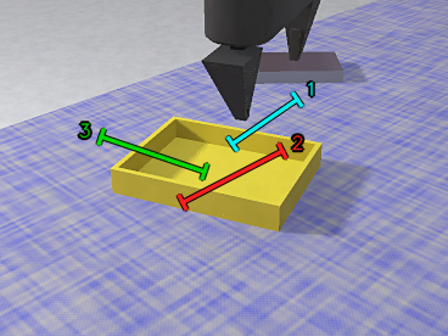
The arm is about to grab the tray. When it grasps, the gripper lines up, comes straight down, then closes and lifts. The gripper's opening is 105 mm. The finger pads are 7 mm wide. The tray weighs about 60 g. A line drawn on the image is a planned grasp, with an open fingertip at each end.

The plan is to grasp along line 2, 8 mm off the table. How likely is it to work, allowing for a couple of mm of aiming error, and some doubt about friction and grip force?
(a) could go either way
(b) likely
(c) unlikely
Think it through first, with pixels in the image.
Open fingertips: [182, 202] and [282, 151]
Way in: a finger hits the tray at [281, 136].
Answer: c
